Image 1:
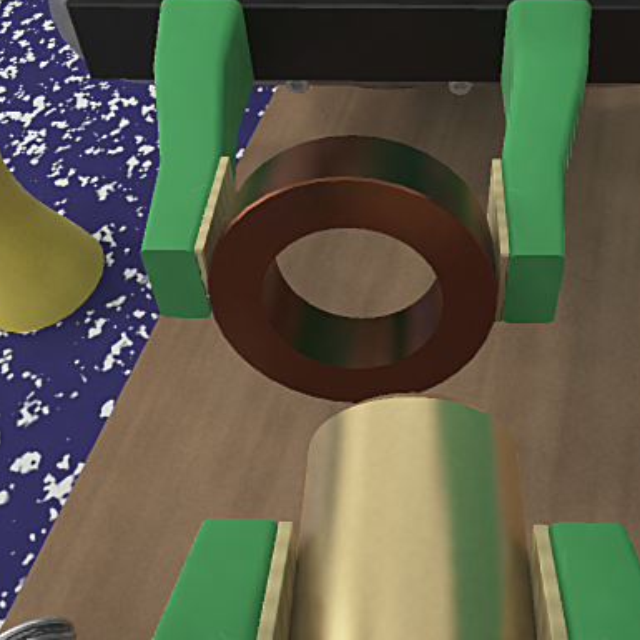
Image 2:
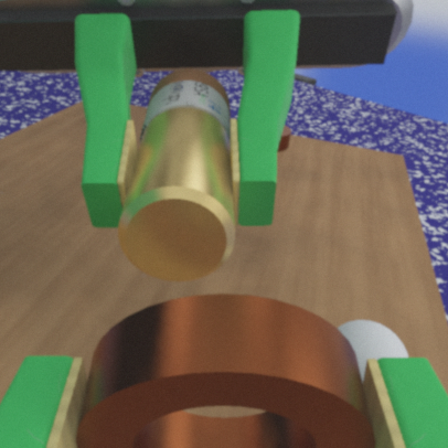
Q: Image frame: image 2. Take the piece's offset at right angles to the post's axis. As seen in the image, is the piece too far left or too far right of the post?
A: Too far right
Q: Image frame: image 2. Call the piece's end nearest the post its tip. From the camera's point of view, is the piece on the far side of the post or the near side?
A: The far side
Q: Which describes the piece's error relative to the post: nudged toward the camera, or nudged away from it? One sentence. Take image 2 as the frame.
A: It's nudged away from the camera.
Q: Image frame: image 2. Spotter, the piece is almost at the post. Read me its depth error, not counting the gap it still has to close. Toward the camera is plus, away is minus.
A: -5.8 mm
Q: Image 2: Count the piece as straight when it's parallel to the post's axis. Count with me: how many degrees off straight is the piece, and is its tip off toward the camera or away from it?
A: 9.3 degrees, toward the camera.
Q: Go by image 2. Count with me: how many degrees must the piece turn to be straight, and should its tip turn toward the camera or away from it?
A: 9.3 degrees, away from the camera.
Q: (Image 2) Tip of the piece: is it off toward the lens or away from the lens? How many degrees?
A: Toward the lens, 9.3°
